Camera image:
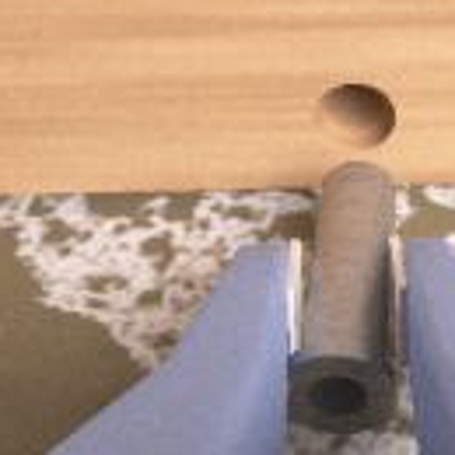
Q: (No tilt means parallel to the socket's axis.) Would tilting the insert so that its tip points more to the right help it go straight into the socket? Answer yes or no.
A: no
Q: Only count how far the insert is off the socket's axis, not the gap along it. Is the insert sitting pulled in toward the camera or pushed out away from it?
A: Pushed out away from the camera, 4 mm.
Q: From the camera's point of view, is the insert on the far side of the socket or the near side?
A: The far side
